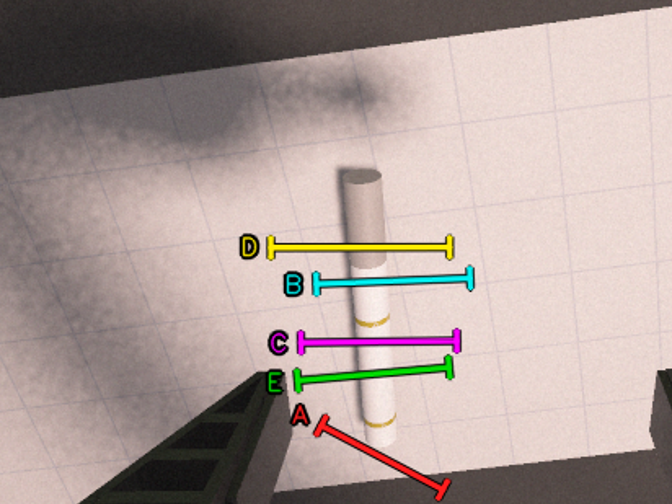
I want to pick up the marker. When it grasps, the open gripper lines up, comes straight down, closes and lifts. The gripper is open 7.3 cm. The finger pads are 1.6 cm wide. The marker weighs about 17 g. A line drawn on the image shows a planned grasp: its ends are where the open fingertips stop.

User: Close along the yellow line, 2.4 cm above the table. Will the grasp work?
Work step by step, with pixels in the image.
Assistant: Open fingertips: (270, 247) and (449, 247)
Way in: clear.
Between the pads: nothing. They close 0.7 cm short of it.
Answer: No
